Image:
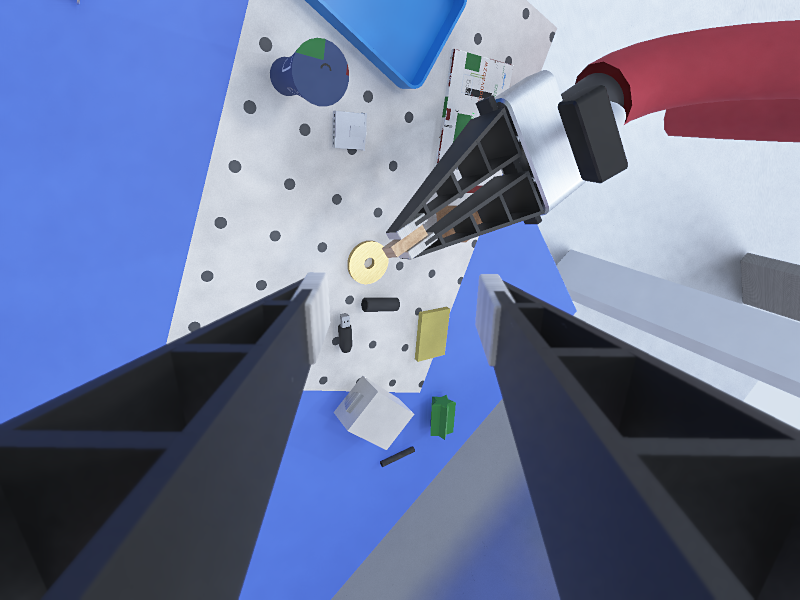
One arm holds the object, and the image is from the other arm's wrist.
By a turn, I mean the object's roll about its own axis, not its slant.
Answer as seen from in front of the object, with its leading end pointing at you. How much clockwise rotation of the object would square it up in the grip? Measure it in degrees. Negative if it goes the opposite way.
5.0
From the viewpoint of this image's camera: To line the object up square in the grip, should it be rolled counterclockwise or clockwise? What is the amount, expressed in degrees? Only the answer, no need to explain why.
Clockwise, 5.0°
